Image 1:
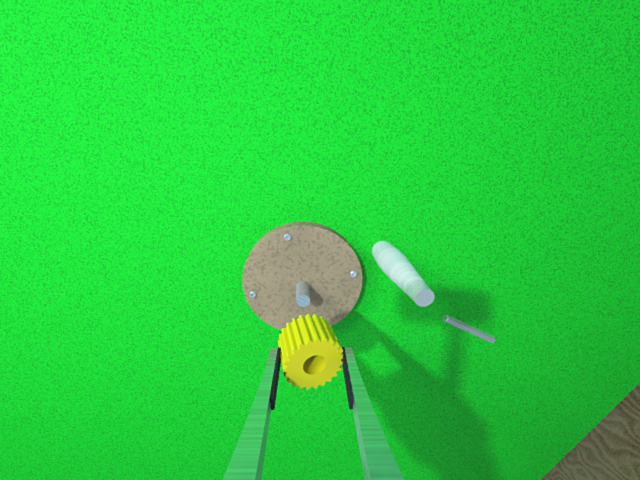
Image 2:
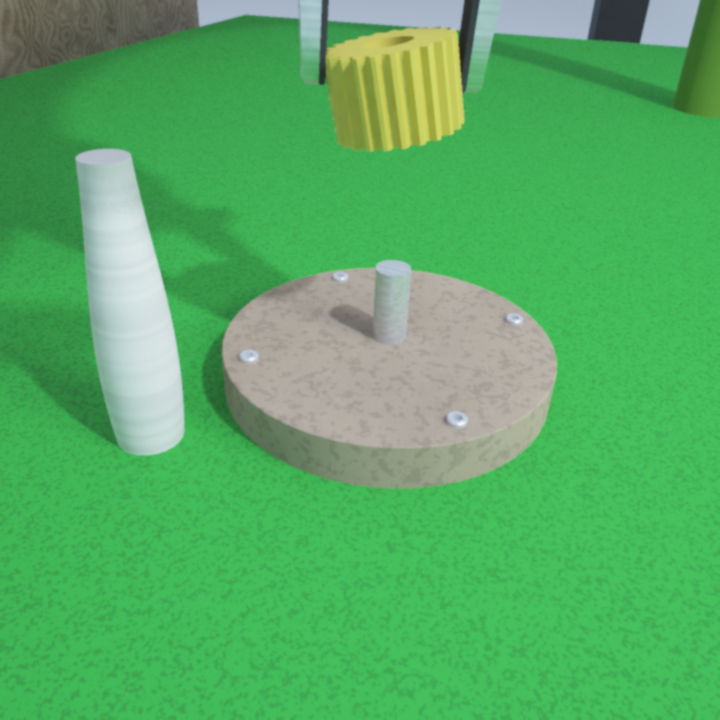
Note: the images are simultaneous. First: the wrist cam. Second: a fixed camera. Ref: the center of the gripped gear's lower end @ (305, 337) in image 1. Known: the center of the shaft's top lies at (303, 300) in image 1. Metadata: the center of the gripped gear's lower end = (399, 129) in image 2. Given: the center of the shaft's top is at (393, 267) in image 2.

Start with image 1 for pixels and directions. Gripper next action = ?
Swing the gripped gear's rear end 11.1 deg left, pivoting on its leading end. Then slide it straight on.
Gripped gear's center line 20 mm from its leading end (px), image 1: (313, 361)
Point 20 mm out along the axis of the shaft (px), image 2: (397, 205)
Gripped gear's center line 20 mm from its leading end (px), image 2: (389, 52)
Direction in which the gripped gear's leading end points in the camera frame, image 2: [0.16, 0.83, 0.54]
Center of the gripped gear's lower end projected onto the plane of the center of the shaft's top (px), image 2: (391, 267)
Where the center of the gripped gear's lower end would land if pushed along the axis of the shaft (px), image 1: (303, 301)
